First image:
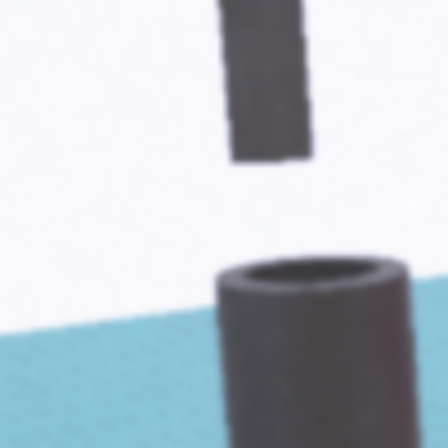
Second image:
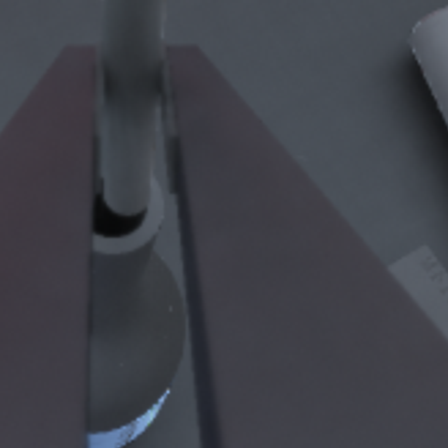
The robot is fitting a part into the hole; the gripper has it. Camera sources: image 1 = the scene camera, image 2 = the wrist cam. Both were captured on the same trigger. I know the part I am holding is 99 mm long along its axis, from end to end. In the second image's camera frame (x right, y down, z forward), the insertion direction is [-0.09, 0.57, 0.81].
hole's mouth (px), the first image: [311, 270]
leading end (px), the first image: [272, 162]
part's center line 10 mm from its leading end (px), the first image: [264, 49]
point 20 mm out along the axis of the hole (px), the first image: [293, 49]
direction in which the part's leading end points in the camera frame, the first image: [0.04, 0.95, 0.30]
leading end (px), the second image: [127, 192]
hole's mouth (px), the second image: [111, 203]
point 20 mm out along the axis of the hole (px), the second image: [123, 152]
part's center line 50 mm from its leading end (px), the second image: [132, 36]
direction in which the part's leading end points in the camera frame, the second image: [0.00, 0.57, 0.82]
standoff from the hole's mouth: 10.3 mm
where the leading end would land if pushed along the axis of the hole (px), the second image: [121, 217]
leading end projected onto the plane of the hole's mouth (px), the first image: [282, 275]

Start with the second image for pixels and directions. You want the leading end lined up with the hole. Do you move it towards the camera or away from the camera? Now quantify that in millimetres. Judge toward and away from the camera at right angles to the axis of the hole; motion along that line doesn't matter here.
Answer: away, 2.1 mm

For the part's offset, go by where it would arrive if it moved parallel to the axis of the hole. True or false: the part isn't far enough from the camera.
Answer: True

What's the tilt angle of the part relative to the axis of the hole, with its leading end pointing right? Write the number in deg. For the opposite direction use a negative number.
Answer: +5

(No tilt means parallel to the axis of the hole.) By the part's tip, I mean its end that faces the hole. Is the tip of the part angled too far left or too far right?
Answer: Too far right

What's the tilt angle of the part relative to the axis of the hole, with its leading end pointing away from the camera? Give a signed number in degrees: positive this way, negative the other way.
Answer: +1
